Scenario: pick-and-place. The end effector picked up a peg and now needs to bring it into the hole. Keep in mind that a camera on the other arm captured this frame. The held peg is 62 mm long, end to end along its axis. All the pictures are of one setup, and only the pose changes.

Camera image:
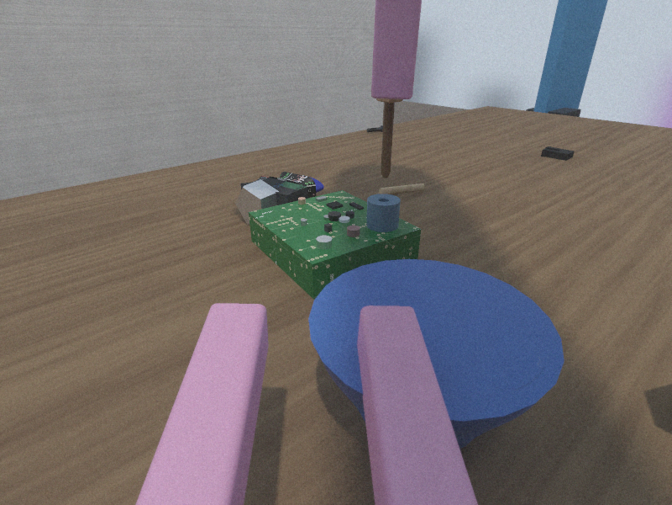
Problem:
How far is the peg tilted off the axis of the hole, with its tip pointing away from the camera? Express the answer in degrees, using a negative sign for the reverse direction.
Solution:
0

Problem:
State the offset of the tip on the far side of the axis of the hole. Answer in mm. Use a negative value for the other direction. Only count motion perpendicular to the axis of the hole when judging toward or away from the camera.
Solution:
-8

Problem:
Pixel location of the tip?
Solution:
[385, 177]

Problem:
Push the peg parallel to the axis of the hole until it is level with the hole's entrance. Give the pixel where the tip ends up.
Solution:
[383, 205]

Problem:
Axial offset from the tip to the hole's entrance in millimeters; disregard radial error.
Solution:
14 mm

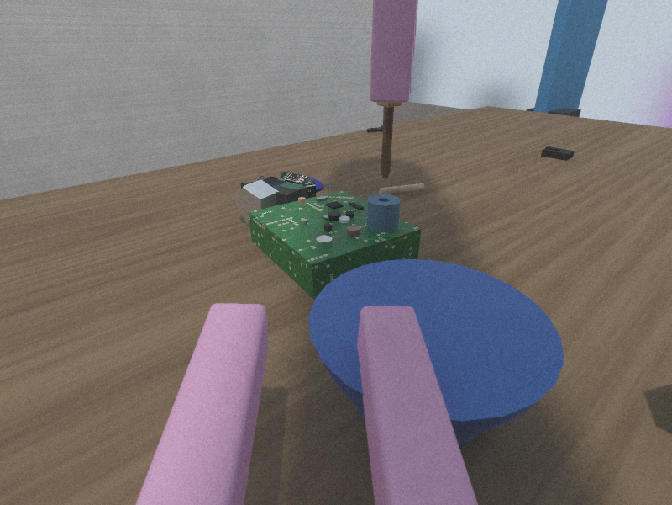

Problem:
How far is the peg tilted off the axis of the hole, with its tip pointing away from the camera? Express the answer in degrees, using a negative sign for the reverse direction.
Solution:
0

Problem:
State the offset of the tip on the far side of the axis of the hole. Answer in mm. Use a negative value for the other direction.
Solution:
0

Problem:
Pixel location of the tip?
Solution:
[385, 178]

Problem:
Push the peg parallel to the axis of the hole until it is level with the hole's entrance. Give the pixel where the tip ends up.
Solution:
[383, 199]

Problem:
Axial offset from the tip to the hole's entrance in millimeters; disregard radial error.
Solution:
11 mm

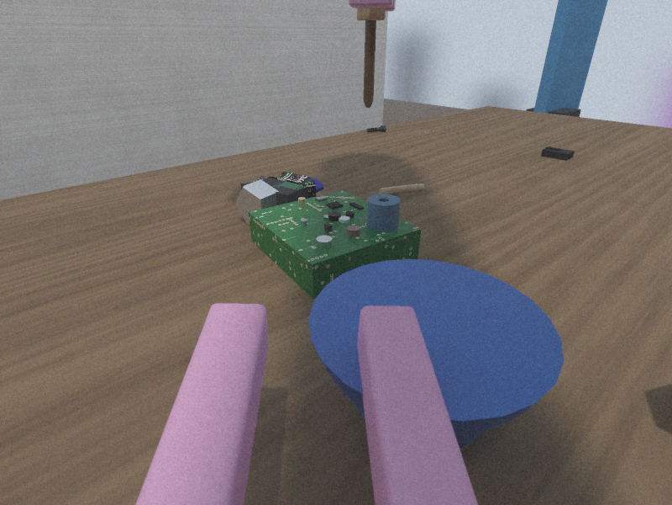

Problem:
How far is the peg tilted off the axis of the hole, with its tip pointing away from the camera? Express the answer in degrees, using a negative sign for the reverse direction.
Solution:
0

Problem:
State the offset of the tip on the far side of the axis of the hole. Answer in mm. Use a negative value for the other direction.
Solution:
-1

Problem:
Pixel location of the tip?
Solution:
[368, 107]

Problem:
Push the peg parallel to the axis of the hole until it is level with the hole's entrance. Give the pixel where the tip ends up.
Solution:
[365, 199]

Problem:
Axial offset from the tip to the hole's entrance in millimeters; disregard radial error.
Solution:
45 mm

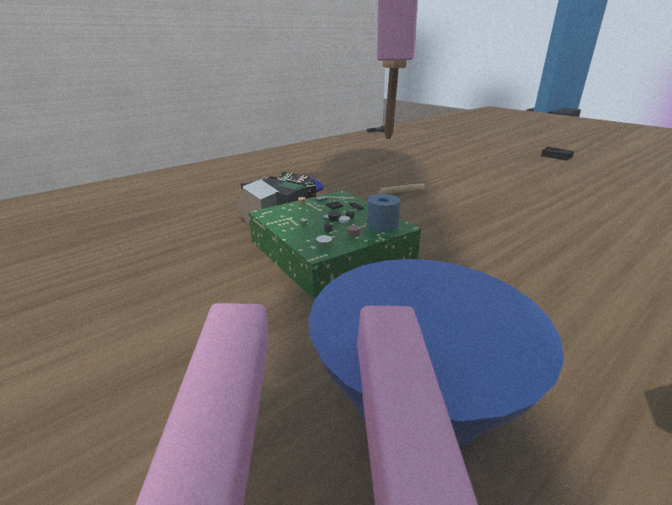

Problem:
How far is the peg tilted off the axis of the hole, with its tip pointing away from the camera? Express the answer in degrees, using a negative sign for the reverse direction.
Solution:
0

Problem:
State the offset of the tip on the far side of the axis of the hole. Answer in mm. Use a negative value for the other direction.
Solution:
23

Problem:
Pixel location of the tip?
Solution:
[388, 138]

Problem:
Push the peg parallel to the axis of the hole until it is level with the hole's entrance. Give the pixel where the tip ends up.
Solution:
[385, 184]

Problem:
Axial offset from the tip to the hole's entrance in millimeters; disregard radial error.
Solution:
26 mm

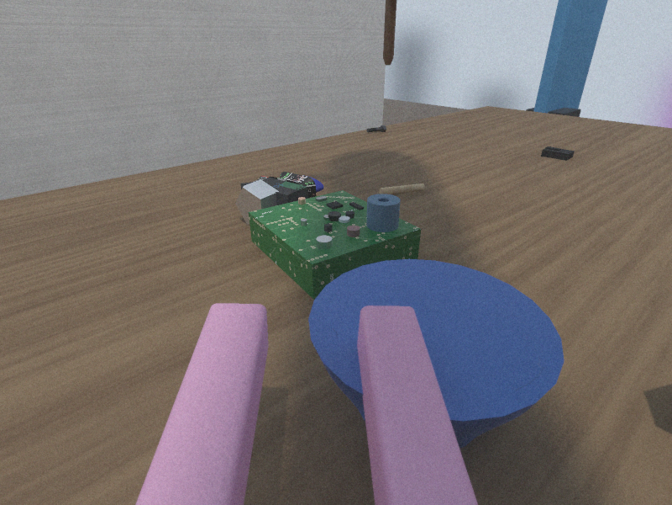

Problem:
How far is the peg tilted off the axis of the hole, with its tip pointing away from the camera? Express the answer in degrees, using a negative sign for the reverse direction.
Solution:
1

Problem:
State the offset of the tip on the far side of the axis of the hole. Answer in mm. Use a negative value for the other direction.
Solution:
0

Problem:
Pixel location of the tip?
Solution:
[387, 64]

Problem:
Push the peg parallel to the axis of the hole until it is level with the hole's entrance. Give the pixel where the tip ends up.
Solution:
[380, 199]

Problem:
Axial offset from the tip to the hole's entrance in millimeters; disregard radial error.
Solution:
62 mm

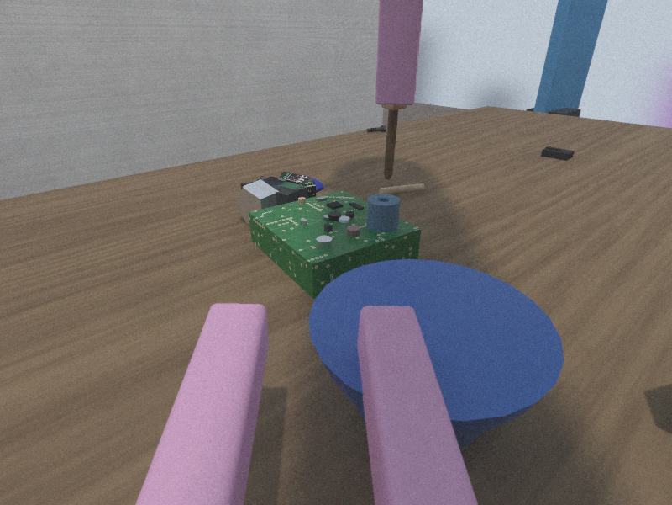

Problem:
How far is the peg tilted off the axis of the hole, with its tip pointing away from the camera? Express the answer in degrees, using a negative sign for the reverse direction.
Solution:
1

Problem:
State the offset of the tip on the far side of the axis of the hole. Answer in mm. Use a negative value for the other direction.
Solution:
3

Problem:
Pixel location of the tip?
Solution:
[387, 178]

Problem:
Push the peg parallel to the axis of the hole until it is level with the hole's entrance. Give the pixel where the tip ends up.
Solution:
[386, 197]

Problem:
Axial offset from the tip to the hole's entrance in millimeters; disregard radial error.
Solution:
10 mm

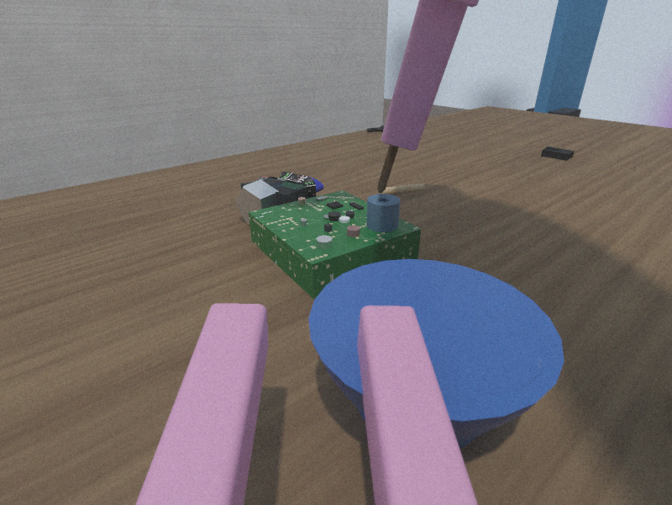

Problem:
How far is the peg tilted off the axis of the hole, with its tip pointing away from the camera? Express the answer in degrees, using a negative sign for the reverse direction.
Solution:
16

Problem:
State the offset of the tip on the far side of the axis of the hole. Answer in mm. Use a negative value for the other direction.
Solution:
10

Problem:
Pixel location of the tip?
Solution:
[380, 191]

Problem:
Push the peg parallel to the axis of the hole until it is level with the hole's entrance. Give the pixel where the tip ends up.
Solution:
[380, 192]

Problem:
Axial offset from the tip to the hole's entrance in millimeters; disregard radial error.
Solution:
1 mm
